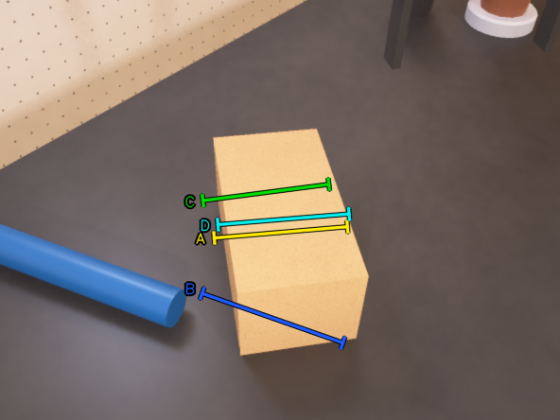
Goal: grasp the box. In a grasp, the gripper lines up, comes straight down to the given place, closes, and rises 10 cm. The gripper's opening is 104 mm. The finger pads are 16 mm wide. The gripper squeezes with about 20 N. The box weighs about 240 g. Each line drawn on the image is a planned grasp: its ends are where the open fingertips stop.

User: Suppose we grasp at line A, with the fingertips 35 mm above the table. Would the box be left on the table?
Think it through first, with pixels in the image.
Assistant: Open fingertips: [214, 238] and [347, 226]
Way in: clear.
The fingers overlap it by 38 mm from their tips.
Width at the pads: 85 mm
Once gripped, the pads press on it head-on.
Weight: about 240 g
Center of mass: [281, 233], 3 mm horizontally from the middle of where it's gripped
The pads can hold that.
Answer: No.
